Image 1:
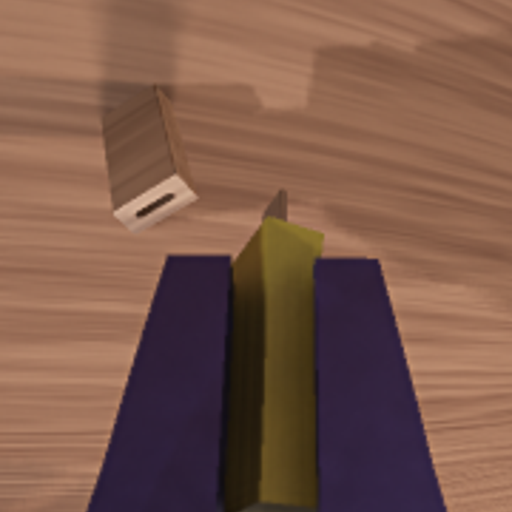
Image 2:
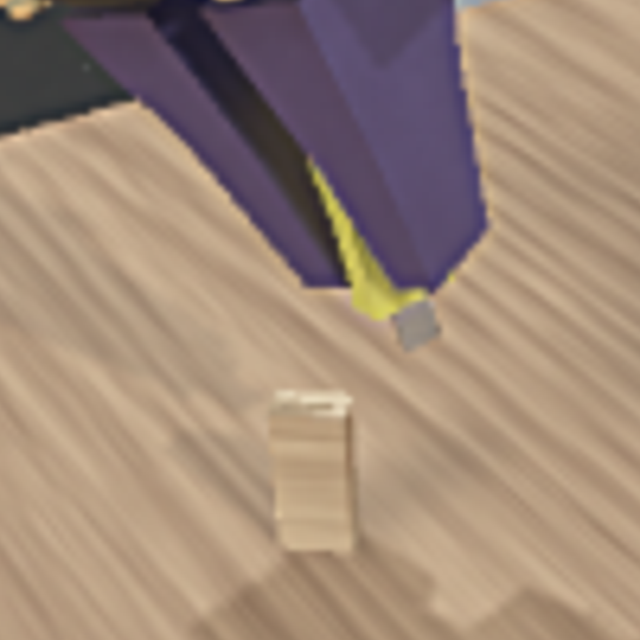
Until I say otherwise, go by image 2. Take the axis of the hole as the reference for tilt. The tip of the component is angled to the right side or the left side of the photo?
It is angled to the right side.

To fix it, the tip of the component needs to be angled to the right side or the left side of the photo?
It needs to be angled to the left side.

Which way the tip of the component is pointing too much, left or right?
It points too much to the right.

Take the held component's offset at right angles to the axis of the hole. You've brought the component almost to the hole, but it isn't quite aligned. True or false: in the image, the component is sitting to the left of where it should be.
False

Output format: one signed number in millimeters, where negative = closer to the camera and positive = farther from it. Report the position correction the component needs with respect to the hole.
3.4

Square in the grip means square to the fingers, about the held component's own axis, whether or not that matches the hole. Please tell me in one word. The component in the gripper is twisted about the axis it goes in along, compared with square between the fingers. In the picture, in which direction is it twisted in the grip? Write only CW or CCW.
CW

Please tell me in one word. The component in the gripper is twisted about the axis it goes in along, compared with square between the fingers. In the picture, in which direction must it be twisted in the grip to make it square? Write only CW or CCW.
CCW

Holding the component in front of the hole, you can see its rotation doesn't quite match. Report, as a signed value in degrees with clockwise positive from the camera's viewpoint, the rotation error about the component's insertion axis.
-39.4 degrees

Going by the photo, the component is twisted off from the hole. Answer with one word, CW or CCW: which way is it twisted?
CCW

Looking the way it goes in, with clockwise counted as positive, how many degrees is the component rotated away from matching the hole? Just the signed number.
-39.4
